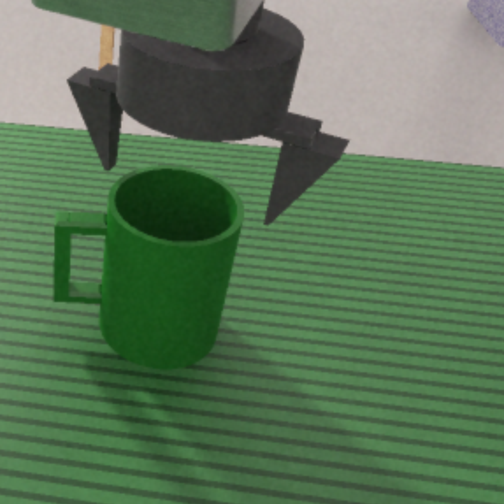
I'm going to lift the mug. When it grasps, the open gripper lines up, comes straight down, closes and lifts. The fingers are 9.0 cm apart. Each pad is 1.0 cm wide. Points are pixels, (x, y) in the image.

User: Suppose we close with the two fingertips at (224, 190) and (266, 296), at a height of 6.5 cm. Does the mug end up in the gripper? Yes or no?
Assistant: No
